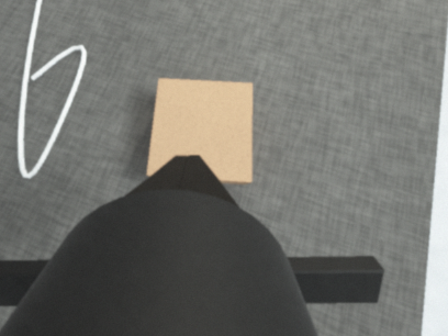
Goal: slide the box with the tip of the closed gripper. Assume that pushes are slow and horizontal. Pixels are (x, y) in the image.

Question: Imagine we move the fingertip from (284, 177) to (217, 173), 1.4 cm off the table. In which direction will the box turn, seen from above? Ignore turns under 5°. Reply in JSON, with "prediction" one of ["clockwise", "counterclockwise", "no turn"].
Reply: {"prediction": "clockwise"}
